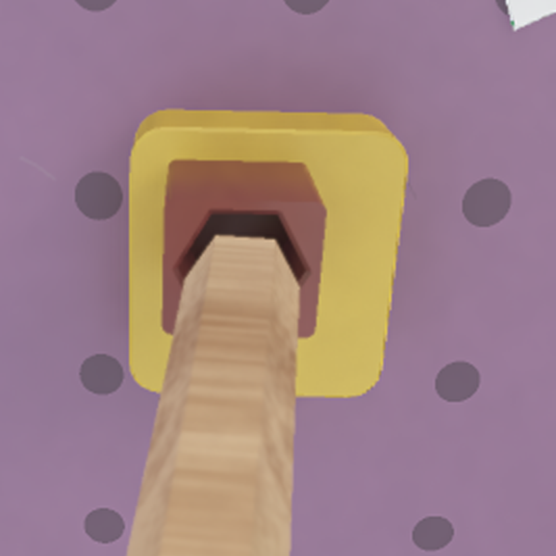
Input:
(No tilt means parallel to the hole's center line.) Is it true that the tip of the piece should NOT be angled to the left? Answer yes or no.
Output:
no
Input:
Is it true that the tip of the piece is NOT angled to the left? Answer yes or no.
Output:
yes
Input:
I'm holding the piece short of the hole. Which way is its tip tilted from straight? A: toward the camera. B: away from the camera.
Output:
A
